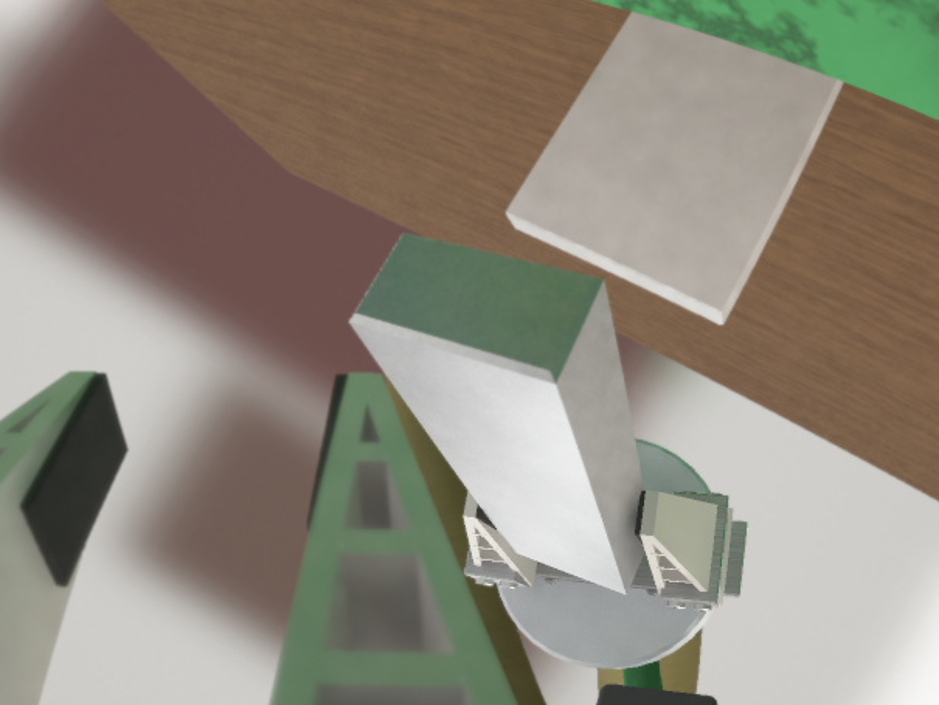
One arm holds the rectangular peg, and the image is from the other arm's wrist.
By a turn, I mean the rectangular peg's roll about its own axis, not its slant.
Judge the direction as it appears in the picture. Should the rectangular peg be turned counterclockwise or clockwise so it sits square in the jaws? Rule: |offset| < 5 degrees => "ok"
Counterclockwise
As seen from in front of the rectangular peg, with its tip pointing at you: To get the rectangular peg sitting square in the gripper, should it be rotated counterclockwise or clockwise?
Counterclockwise
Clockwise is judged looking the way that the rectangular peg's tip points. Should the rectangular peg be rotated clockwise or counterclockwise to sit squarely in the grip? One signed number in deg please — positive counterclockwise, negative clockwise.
-14
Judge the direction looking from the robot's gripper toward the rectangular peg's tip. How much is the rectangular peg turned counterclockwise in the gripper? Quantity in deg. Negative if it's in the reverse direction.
+14
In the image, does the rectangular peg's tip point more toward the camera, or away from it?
Toward
